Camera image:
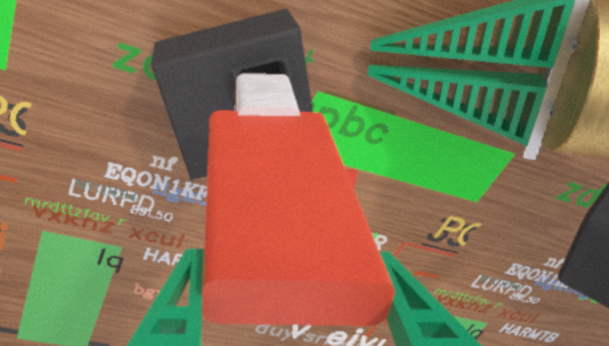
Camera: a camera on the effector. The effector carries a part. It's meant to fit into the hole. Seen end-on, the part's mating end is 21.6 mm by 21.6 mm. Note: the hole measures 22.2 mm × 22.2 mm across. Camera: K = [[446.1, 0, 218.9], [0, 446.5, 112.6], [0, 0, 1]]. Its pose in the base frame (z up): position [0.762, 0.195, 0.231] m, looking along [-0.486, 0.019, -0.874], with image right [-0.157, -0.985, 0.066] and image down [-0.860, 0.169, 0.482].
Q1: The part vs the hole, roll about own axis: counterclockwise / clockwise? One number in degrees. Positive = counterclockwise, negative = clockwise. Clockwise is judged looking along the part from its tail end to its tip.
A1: -15
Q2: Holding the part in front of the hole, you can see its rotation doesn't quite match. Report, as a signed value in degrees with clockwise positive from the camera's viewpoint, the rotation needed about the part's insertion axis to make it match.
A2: -15 degrees
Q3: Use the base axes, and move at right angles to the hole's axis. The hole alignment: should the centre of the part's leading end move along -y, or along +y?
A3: -y
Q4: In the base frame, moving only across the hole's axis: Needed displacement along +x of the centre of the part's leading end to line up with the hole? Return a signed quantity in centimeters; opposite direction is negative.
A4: -1.01
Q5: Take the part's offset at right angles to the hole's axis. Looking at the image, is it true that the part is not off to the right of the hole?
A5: Yes
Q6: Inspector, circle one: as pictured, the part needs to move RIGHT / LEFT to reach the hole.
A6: Right
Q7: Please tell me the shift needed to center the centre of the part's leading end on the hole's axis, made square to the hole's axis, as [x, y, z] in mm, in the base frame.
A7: [-10.1, -4.9, 0.0]
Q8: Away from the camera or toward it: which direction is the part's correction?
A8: Away from the camera.
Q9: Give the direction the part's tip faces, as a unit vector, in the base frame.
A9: [0.00, -0.07, -1.00]
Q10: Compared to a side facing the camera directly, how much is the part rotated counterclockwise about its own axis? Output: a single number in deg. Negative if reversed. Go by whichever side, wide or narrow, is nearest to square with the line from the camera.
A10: -12
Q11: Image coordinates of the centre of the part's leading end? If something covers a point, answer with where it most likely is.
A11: (261,96)
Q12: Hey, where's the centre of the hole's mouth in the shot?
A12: (264,86)
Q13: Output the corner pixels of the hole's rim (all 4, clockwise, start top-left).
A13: (237,71), (283,60), (290,100), (247,111)
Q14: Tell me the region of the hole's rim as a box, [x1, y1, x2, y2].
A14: [237, 60, 290, 111]
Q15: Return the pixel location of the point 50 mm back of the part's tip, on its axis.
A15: (273,168)
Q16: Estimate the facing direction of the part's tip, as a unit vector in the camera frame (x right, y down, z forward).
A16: [0.00, -0.49, 0.87]
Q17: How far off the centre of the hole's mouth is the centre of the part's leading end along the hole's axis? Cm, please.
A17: 2.87 cm
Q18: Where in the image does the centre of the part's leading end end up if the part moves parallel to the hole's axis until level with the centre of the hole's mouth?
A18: (252,69)
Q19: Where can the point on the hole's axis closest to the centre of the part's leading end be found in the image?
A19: (275,115)
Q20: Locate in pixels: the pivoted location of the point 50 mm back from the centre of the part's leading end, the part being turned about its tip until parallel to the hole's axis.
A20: (284,167)
